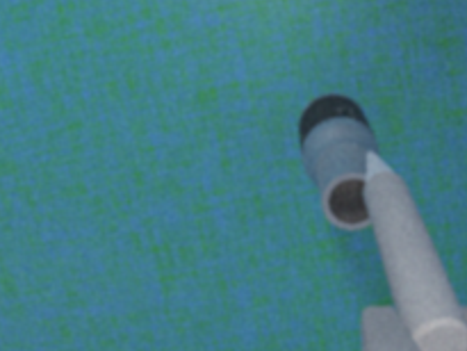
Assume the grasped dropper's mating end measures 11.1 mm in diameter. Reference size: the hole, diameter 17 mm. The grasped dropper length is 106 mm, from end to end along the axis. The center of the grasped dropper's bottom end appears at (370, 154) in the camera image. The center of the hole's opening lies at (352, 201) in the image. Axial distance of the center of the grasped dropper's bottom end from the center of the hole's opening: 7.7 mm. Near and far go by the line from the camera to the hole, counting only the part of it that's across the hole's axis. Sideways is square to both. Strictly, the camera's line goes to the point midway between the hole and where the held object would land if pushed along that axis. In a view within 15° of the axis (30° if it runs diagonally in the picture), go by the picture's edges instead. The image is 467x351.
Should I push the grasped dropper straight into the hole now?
No. Move the grasped dropper 10.4 mm left and 17.4 mm away from the camera. Then guide it straight in.
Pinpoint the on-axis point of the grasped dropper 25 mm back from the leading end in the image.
(381, 183)
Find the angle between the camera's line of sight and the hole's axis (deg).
24
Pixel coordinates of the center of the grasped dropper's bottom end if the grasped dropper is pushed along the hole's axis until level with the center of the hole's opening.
(367, 146)
